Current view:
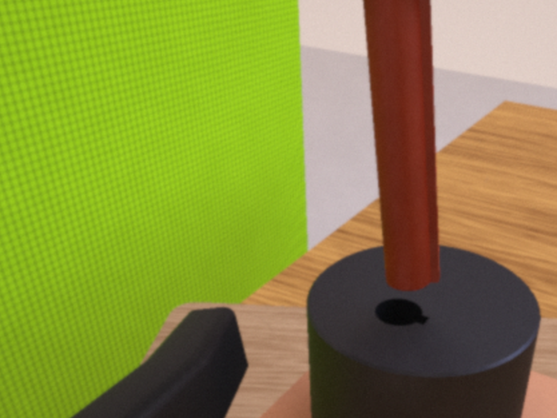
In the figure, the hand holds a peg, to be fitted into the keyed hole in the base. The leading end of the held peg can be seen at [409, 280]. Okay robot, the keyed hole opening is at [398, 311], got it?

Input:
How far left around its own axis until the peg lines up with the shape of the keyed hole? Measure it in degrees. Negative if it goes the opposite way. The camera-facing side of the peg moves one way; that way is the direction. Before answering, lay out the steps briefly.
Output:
Across its tip, its midline runs from [384, 280] to [434, 280]
Matched to the keyed hole, that would run from [387, 275] to [431, 284]
So it's rolled about 22° right
Answer: 22

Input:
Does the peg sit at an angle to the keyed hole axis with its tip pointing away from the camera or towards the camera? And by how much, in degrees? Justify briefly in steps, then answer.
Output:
If it were straight, the peg would be seen about 58° from end-on
It's seen about 60° from end-on
Its upper end leans 60 - 58 = 2° away from the camera, so its tip points towards the camera
Answer: 2 degrees towards

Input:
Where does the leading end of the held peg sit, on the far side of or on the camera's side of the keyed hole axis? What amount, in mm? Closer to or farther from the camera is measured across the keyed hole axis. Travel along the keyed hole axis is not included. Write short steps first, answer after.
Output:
Tip at [409, 280], keyed hole at [398, 311]
Gap along the axis ≈ 9.3 mm
Pushed straight in, it lands at [407, 311]
Its miss has a component of 1.1 px away from the camera
Scale that way ≈ 2.26 px/mm
Offset = 1.1 / 2.26 = 0.5 mm
Answer: 0.5 mm to the far side

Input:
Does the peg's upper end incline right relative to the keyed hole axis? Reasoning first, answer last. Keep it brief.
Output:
Tip at [409, 280]
50 mm back along its center line: [396, 71]
If it were straight, that would be at [421, 73]
The difference has a component of 25.5 px left
At about 4.86 px/mm, that's 25.5 / 4.86 = 5.2 mm
Its upper end leans asin(5.2 / 50) = 6° that way, so its tip points right
Answer: no

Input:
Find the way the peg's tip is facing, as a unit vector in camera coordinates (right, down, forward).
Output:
[0.05, 0.87, 0.49]

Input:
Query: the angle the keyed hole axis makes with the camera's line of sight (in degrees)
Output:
55
